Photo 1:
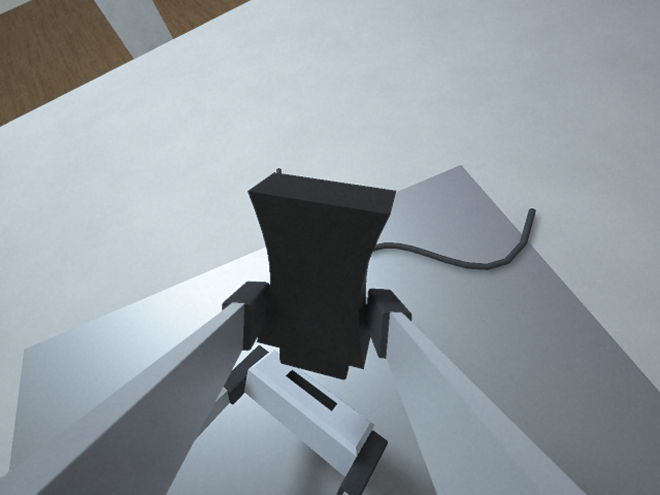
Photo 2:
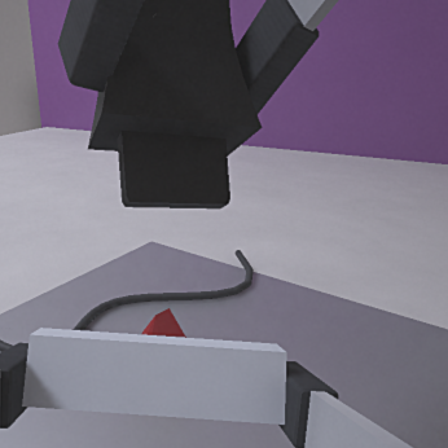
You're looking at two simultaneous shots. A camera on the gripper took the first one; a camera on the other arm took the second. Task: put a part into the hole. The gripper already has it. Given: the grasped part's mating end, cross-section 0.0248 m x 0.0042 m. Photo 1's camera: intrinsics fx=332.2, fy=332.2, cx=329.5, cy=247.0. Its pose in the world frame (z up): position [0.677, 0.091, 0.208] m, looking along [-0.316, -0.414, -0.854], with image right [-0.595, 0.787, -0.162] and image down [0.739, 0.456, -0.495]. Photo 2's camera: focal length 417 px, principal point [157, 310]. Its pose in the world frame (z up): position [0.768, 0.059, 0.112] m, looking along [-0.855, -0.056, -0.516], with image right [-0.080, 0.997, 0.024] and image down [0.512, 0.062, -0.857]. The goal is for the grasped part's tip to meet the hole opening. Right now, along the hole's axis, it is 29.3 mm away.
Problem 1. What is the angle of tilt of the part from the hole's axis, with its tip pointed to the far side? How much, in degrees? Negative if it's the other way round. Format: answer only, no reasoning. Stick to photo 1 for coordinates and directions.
2.4
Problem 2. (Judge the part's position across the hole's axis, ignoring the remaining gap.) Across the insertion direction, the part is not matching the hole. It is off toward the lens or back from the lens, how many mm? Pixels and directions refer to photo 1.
Toward the lens, 14.0 mm.
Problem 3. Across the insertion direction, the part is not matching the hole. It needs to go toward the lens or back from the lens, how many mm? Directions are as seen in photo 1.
Back from the lens, 14.0 mm.
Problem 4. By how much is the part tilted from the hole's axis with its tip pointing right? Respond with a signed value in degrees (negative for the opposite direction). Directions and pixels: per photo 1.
9.6
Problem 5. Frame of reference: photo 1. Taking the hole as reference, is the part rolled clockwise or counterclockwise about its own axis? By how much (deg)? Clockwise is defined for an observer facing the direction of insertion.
Counterclockwise, 18.5°
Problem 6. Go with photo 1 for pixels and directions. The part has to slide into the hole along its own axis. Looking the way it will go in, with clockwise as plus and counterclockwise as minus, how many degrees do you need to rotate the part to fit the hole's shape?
+18.5°
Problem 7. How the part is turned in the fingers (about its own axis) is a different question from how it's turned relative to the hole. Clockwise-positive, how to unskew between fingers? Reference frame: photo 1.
-13.9°
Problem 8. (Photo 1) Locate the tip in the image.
[313, 367]
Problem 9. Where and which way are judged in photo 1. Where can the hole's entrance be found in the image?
[311, 389]
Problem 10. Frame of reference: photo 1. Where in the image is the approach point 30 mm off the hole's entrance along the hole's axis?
[326, 341]
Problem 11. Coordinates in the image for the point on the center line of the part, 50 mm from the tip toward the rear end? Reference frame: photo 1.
[321, 248]
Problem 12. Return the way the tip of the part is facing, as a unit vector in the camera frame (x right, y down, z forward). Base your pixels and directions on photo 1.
[-0.07, 0.87, 0.50]
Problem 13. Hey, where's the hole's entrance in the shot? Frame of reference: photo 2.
[154, 337]
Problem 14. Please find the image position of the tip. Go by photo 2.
[177, 205]
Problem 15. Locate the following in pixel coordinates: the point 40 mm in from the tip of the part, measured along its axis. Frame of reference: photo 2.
[164, 31]
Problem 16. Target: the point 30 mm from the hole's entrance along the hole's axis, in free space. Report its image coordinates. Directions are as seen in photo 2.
[162, 221]
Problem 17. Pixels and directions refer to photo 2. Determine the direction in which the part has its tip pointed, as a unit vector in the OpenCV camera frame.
[0.07, 1.00, -0.02]
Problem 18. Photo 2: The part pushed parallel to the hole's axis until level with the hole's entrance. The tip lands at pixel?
[169, 335]
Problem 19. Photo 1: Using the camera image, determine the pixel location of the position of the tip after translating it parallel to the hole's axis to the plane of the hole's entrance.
[298, 416]
